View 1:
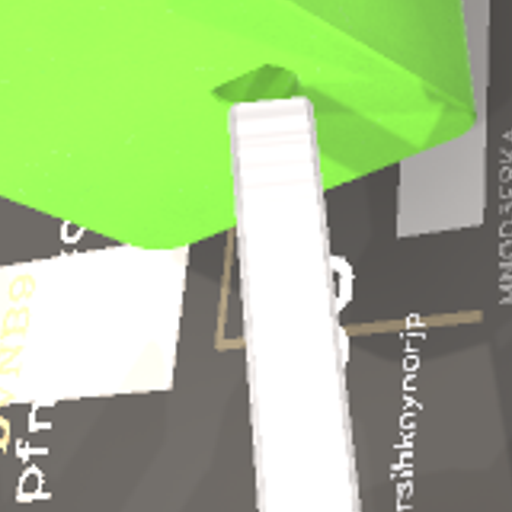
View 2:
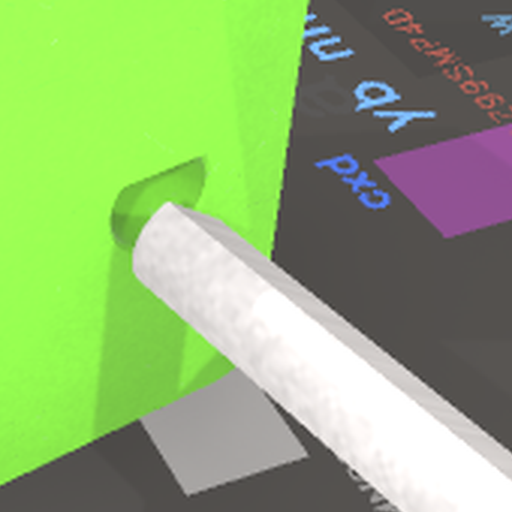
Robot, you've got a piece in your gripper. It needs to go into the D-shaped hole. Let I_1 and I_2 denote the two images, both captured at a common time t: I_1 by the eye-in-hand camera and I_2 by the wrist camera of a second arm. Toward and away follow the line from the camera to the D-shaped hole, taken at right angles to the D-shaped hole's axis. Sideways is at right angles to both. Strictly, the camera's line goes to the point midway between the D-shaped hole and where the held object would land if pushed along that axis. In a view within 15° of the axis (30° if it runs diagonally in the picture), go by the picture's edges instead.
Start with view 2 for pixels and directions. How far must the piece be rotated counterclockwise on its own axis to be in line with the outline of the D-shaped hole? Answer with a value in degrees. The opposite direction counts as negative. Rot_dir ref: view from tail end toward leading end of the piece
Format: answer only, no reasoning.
39
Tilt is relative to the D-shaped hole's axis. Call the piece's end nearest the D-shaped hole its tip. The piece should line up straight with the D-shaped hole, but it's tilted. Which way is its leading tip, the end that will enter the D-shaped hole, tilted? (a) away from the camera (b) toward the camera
b
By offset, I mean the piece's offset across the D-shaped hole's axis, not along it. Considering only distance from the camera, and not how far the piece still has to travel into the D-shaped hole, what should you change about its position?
Move it closer to the camera
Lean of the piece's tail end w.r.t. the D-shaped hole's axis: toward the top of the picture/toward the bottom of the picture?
up
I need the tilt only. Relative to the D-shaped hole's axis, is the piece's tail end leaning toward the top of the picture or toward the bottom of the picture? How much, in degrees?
3° up
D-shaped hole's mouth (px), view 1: (256, 87)
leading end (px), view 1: (270, 112)
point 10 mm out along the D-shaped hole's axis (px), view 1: (258, 153)
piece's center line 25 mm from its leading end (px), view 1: (287, 282)
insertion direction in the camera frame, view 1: [-0.06, -0.81, 0.59]
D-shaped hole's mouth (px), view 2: (161, 200)
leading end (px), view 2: (176, 237)
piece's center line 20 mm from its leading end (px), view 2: (313, 351)
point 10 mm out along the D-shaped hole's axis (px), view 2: (221, 256)
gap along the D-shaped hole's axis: 2.9 mm
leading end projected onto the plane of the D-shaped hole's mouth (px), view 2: (160, 221)
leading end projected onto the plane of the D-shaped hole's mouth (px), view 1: (270, 94)
